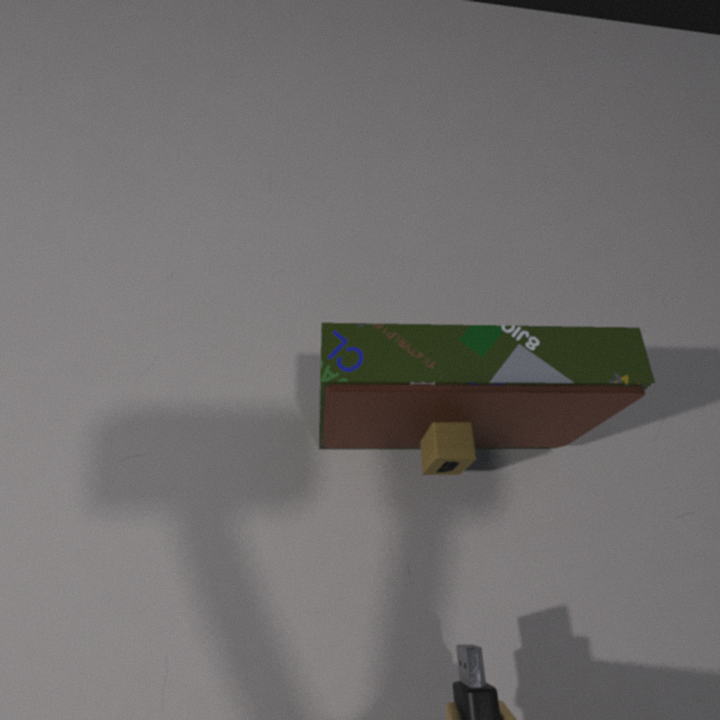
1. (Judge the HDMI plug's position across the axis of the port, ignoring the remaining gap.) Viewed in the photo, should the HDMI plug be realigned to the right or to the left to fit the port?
Left
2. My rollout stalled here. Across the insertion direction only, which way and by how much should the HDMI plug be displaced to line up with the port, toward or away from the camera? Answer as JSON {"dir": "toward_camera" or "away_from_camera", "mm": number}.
{"dir": "away_from_camera", "mm": 6.1}
